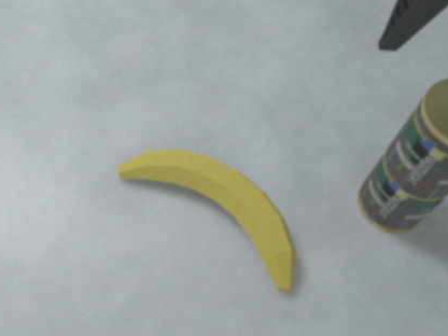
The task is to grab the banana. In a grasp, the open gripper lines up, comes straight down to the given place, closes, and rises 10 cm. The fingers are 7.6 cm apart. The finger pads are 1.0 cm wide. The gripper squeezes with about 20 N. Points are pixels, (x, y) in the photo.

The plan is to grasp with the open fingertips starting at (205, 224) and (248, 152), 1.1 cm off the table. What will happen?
It's held firmly, and lifts cleanly.
